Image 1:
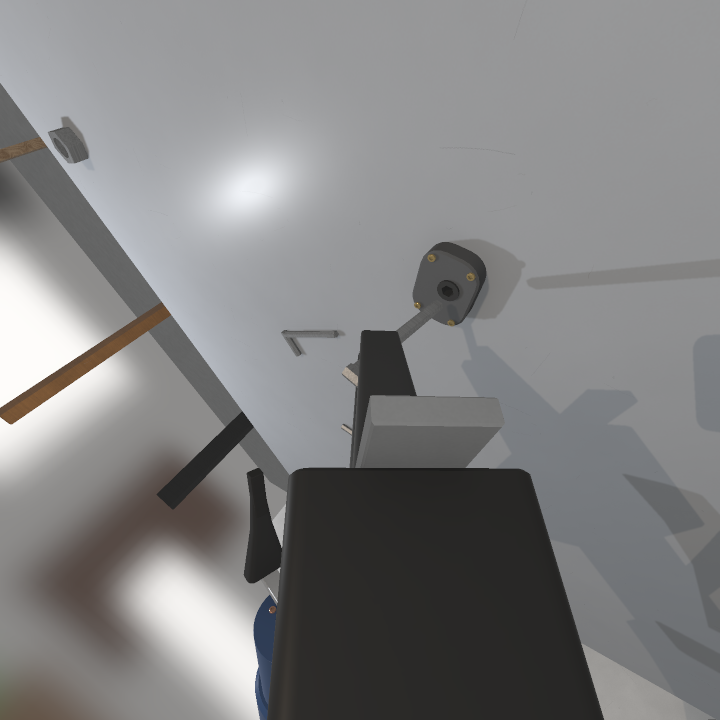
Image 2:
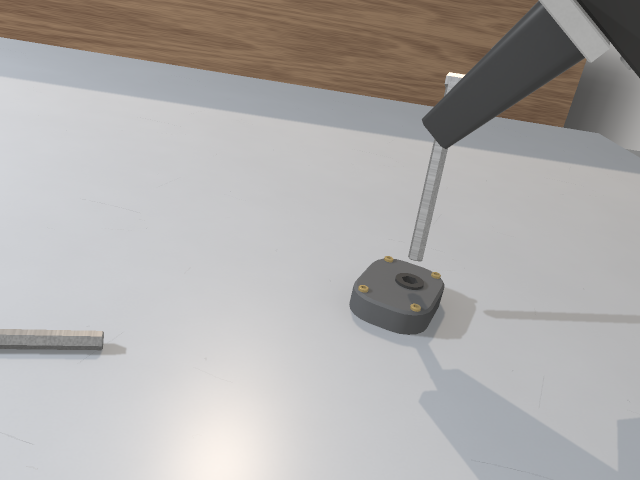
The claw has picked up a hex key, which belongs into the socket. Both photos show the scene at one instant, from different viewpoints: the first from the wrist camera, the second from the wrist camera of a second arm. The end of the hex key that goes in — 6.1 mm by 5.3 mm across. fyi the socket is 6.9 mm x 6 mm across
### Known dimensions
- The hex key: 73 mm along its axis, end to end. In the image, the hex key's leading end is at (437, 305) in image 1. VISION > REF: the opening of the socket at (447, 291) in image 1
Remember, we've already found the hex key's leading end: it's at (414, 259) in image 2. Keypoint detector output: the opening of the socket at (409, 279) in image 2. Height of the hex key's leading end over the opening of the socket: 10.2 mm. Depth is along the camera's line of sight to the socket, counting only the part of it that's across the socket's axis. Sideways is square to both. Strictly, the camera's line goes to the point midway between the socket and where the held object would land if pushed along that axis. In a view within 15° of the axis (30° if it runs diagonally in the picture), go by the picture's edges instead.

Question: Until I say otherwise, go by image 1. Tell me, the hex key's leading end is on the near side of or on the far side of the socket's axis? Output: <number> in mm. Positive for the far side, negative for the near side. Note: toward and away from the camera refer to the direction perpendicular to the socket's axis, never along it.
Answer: 1.7
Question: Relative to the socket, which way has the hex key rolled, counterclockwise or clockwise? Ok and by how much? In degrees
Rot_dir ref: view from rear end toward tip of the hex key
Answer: Clockwise, 6.4°
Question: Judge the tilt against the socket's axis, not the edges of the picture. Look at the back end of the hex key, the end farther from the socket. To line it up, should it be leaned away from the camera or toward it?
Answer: Away
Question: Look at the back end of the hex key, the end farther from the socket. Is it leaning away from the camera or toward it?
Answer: Toward it
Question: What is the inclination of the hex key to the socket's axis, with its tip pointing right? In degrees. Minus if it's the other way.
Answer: 7.0
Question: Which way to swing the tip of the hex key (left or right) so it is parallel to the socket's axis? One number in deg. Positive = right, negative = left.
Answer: -7.0
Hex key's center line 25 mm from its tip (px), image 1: (412, 325)
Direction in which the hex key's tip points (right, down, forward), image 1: [0.59, -0.47, 0.66]
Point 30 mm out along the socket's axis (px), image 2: (427, 212)
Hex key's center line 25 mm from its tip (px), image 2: (428, 198)
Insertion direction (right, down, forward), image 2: [-0.17, 0.90, 0.41]
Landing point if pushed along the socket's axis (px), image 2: (408, 281)
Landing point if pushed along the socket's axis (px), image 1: (446, 294)
